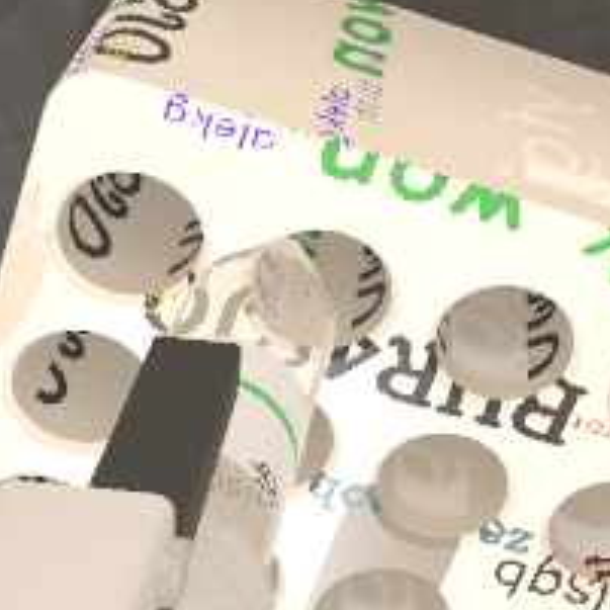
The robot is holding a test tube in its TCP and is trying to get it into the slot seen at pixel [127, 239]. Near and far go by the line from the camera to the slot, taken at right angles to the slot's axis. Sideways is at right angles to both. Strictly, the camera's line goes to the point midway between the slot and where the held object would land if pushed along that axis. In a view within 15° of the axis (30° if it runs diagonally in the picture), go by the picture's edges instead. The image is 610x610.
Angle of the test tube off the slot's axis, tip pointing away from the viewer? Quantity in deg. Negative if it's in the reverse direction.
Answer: +7
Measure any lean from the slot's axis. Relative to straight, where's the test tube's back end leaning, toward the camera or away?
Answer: It's leaning toward the camera.
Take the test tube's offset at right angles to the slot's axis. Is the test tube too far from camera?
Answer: No
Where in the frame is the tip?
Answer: [286, 253]
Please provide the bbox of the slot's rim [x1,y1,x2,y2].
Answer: [54, 176, 200, 300]
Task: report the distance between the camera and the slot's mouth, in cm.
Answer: 23.7 cm
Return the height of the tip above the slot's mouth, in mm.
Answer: 19
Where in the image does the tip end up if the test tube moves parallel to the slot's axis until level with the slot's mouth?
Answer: [303, 185]
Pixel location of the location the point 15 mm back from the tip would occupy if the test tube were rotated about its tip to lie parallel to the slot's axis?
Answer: [269, 317]
